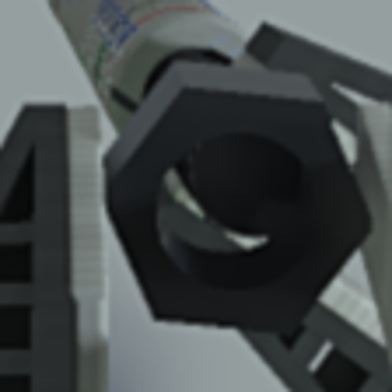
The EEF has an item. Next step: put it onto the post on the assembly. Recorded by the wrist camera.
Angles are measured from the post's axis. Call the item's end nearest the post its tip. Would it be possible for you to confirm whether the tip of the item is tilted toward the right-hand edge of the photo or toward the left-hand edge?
It is tilted toward the right-hand edge.

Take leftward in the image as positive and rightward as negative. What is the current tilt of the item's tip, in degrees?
-3.4°

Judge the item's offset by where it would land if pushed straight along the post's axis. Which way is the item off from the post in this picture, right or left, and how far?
Left, 3 mm

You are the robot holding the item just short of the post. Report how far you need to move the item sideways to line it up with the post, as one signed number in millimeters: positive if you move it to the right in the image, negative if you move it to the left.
+3 mm

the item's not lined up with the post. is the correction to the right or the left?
to the right

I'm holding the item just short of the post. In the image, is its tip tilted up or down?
Up

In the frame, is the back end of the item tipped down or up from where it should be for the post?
down
